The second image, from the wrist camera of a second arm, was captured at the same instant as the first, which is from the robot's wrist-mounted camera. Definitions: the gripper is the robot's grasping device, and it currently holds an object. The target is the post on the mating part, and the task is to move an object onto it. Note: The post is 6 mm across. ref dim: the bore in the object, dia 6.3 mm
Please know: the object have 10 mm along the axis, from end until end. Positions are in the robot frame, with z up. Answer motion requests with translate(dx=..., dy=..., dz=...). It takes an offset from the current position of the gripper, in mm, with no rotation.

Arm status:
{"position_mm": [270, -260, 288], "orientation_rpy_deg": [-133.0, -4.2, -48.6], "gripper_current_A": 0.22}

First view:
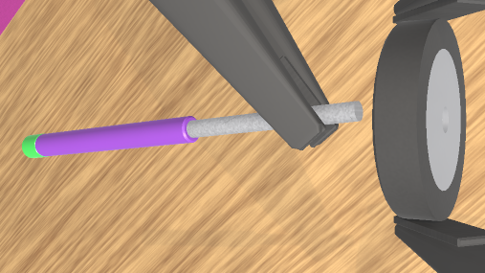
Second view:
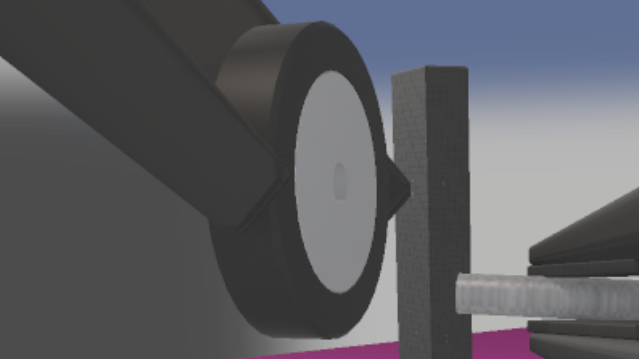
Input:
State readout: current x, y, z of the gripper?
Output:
[270, -260, 288]
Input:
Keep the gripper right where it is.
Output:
translate(dx=0, dy=0, dz=0)
